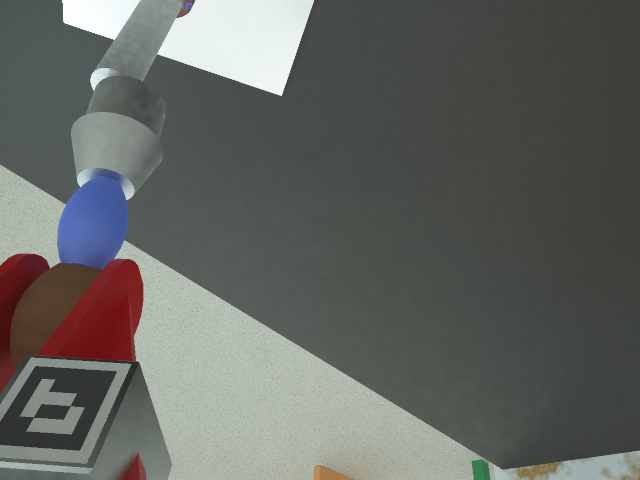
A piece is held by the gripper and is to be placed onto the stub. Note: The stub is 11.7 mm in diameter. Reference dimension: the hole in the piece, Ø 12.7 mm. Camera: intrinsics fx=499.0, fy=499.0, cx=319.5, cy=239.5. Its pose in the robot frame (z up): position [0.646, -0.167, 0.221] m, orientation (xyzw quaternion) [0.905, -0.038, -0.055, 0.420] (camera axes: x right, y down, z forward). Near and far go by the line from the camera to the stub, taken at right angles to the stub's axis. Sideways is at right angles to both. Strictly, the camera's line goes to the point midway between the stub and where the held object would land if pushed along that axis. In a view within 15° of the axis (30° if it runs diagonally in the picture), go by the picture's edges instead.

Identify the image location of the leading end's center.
x=130, y=102

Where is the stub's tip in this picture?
x=112, y=87

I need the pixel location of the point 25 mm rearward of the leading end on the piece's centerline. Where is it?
x=109, y=173

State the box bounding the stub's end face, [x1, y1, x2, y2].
[90, 67, 134, 105]

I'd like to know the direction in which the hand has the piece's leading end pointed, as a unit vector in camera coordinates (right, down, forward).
[0.00, -0.84, 0.54]

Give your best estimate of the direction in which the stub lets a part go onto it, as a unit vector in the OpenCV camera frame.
[0.07, -0.76, 0.64]

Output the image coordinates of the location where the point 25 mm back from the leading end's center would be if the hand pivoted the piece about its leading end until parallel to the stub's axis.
x=98, y=163

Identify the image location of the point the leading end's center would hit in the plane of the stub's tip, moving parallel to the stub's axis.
x=134, y=96

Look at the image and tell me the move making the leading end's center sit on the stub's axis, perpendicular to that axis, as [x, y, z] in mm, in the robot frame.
[-4.8, 3.4, 0.0]

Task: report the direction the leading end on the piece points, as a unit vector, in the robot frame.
[-0.05, 0.13, -0.99]

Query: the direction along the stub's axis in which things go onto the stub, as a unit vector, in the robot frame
[0.00, 0.00, -1.00]

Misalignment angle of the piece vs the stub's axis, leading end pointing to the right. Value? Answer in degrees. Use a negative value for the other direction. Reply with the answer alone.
-7

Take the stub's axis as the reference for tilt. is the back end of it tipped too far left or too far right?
right

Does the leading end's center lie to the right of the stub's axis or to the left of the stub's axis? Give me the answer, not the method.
Right

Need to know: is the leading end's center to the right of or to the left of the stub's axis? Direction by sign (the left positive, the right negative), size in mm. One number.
-5.7

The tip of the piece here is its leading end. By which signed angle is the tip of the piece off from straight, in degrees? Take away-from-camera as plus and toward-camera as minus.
-4°

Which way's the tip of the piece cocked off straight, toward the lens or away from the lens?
Toward

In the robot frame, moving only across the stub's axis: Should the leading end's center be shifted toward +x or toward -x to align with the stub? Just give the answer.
-x
